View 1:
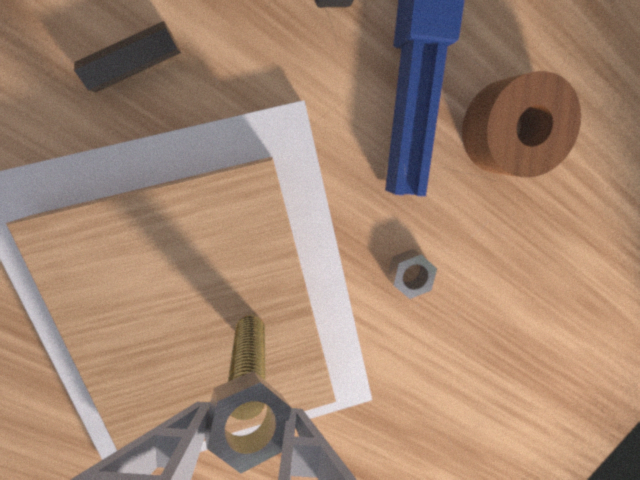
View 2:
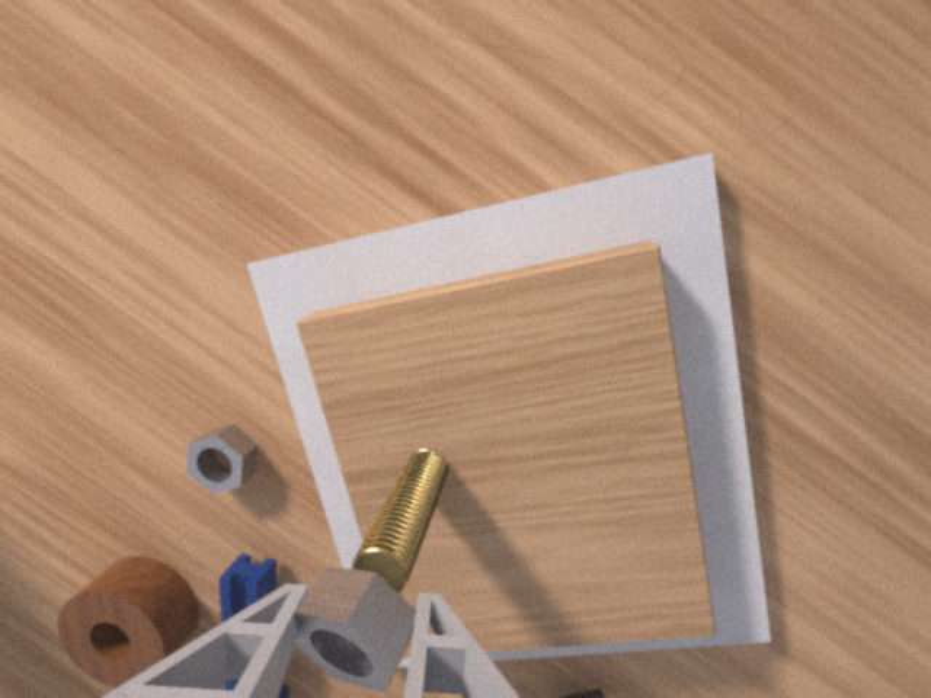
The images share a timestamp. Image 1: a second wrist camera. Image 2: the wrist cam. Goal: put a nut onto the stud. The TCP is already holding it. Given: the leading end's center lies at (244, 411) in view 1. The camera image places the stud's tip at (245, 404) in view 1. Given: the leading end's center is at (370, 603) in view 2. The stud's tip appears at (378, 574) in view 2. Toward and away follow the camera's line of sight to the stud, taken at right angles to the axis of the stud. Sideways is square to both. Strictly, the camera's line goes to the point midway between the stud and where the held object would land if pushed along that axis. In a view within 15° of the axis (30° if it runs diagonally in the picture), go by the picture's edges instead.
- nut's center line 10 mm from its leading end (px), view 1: (250, 427)
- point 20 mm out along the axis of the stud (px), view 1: (241, 460)
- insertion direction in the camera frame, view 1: [-0.15, -0.26, 0.96]
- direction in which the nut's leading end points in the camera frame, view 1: [-0.36, 0.04, 0.93]
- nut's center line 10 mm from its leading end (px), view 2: (341, 652)
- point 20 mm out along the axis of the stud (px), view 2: (341, 654)
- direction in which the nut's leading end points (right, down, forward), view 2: [0.36, -0.50, 0.79]
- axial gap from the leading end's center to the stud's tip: 5.5 mm
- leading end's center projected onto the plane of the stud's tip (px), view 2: (378, 583)
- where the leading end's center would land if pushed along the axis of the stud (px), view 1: (245, 398)
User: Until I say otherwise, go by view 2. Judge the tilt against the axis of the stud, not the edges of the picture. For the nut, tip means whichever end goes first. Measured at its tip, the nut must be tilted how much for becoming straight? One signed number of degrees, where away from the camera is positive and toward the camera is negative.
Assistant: +20°
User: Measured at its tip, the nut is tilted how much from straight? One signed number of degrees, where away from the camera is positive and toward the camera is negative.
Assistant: -20°
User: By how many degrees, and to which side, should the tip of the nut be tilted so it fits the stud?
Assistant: 5° to the left
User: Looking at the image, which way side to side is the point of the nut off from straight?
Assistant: Right
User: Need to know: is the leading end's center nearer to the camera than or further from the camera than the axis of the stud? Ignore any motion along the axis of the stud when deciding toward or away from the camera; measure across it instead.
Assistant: further
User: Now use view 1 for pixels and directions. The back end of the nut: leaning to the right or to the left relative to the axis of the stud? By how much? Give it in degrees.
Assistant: right, 11 degrees
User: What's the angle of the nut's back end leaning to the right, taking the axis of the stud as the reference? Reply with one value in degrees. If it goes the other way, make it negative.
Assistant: 11
